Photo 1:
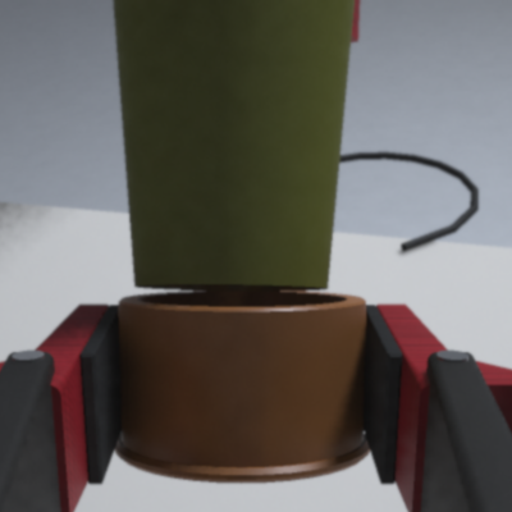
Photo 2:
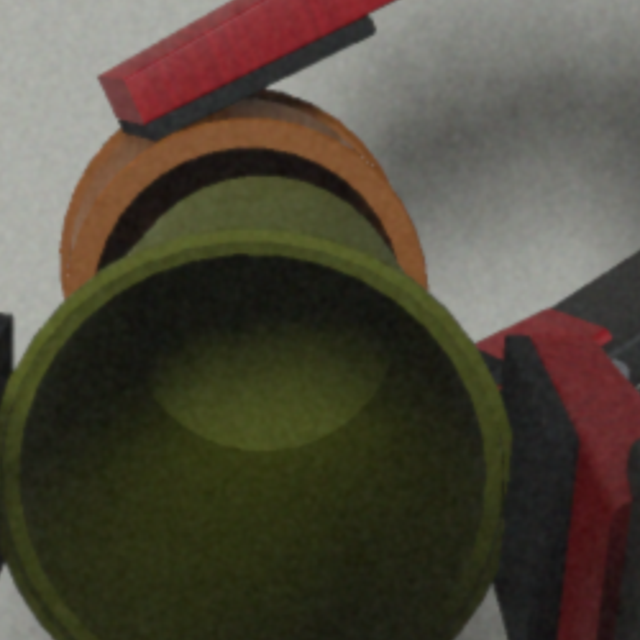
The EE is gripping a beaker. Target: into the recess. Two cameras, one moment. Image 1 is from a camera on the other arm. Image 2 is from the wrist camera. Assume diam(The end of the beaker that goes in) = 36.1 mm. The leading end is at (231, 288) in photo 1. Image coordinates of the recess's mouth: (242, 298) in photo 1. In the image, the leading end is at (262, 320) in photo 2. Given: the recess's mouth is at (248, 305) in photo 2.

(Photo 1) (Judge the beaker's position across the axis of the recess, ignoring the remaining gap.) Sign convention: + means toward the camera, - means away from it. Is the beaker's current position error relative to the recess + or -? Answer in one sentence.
The error is +.
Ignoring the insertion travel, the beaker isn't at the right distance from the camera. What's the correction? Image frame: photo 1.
Move it farther from the camera.
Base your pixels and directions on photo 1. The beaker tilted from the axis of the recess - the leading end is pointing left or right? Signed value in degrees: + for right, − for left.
-1
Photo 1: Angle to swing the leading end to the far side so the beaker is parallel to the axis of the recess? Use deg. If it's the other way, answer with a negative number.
+6
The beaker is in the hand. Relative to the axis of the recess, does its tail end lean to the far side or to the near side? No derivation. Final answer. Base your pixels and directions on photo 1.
far side
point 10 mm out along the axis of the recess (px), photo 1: (242, 244)
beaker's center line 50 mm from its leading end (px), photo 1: (234, 14)
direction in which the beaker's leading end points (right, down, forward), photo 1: [-0.01, 1.00, 0.06]
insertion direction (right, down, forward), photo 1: [0.00, 0.99, 0.17]
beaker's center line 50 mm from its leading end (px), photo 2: (254, 445)
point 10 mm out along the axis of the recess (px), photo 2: (254, 322)
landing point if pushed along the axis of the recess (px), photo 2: (261, 316)
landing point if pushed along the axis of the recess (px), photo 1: (231, 298)
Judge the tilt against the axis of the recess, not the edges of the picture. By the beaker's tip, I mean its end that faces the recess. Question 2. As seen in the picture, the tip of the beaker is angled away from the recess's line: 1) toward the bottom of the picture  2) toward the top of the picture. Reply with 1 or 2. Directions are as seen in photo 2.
2
